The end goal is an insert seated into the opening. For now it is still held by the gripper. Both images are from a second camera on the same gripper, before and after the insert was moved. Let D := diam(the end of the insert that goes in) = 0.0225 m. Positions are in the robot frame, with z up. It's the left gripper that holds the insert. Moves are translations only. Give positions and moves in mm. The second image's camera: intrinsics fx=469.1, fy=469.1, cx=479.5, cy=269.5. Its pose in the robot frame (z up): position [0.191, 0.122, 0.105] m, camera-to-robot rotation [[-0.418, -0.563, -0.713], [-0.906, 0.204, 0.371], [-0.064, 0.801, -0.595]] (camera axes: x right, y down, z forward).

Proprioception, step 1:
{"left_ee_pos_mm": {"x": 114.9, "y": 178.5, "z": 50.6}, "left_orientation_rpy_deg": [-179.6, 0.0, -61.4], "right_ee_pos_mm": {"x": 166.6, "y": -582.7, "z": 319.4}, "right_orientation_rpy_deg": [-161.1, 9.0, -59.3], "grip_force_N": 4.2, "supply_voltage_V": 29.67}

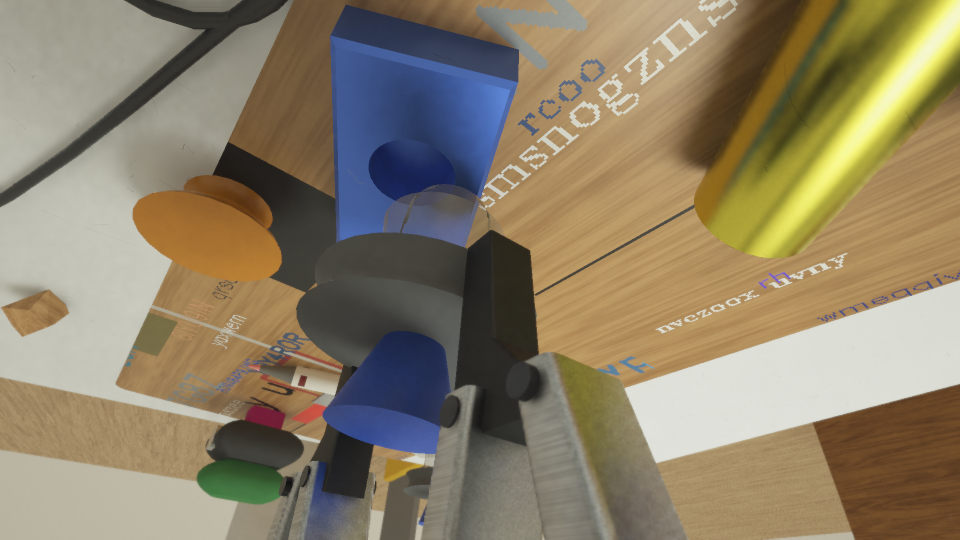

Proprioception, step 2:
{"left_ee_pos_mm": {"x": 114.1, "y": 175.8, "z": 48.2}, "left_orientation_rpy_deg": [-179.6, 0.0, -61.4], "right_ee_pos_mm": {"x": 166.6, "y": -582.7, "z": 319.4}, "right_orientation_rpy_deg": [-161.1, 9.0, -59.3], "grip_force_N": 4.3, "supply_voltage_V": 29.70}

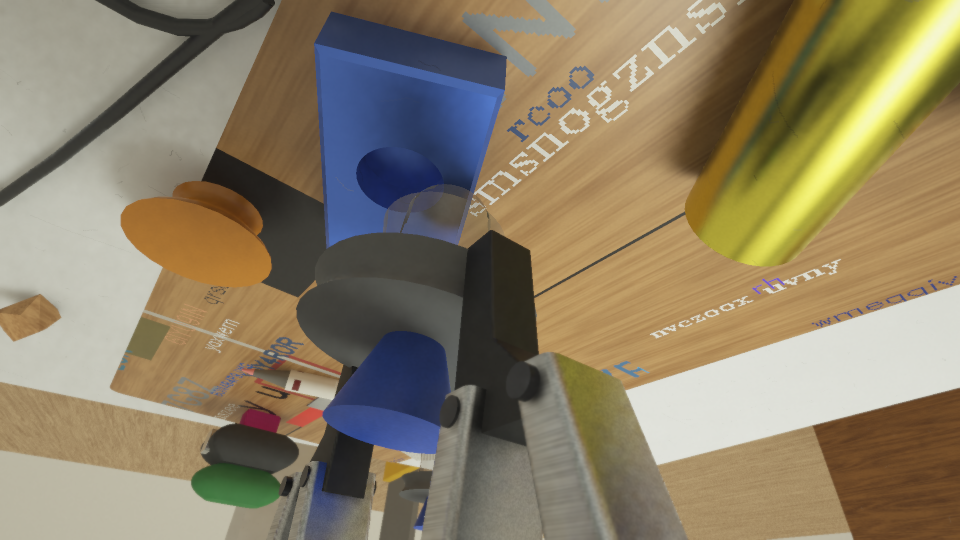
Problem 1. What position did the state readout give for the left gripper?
{"x": 114.1, "y": 175.8, "z": 48.2}
